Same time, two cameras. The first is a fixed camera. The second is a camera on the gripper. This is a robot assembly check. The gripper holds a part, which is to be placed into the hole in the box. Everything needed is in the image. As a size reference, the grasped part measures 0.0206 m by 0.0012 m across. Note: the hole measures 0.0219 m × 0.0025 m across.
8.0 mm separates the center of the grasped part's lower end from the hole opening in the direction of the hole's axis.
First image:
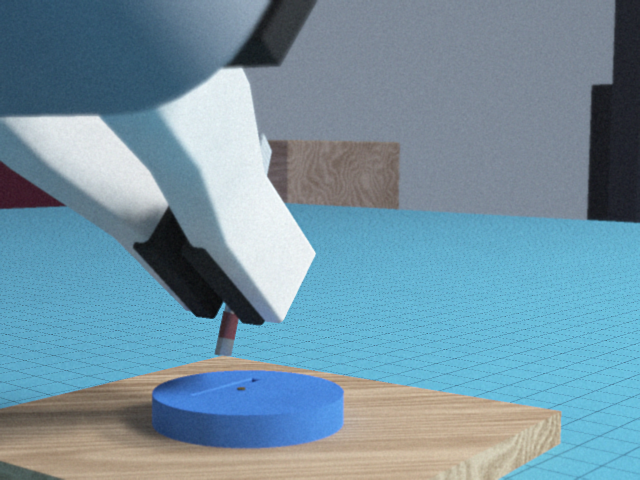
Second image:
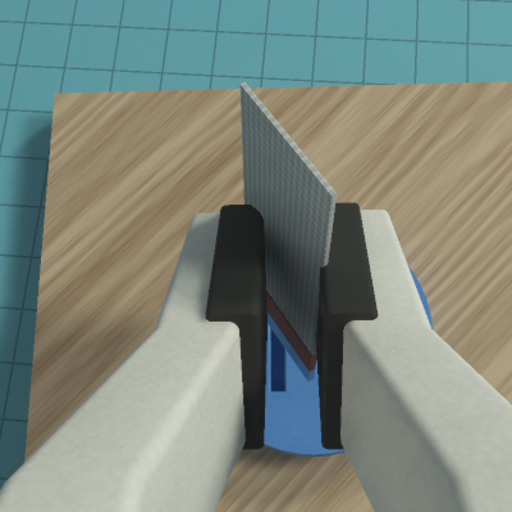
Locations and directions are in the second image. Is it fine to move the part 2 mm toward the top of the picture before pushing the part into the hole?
No. Tilt the part's rear end 2.1° to the left and 15.1° toward the bottom of the picture, pivoting on its tip. Twist it 31.6° clockwise, as seen from its rear end. Then make that move, and push it straight in.
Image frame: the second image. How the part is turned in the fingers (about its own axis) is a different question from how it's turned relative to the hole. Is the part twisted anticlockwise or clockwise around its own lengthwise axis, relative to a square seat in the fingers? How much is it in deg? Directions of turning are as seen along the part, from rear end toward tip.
anticlockwise, 31.9°
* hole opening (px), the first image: [227, 386]
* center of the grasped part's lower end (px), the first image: [223, 355]
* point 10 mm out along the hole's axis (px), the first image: [227, 345]
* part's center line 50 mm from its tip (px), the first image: [264, 149]
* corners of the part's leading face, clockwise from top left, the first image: [214, 354], [226, 355], [231, 356], [219, 355]
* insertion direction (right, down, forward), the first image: [-0.01, 1.00, 0.09]
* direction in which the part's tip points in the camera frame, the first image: [-0.19, 0.98, -0.11]
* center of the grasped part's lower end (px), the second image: [278, 333]
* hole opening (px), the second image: [277, 332]
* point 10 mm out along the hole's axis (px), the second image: [275, 319]
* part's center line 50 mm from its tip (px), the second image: [285, 146]
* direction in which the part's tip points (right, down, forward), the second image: [0.02, 0.53, 0.85]
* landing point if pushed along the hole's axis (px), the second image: [279, 342]
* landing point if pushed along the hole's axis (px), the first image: [223, 388]
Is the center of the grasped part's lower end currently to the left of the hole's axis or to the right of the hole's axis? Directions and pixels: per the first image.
left
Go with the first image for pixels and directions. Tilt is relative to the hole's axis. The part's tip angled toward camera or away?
toward
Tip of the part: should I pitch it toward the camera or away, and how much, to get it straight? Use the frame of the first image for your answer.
Away, 10.3°
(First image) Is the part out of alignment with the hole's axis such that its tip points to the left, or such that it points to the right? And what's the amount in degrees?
left, 11.3°
